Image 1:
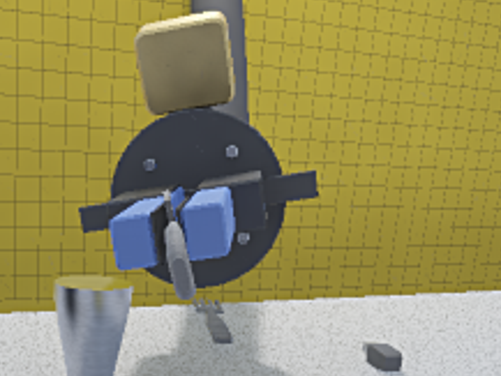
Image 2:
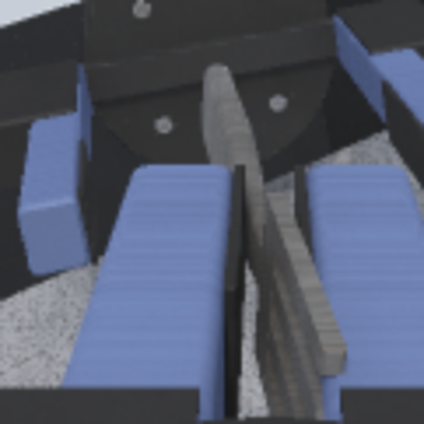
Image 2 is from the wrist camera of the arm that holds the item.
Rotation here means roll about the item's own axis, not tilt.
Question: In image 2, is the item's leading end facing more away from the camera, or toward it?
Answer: Away
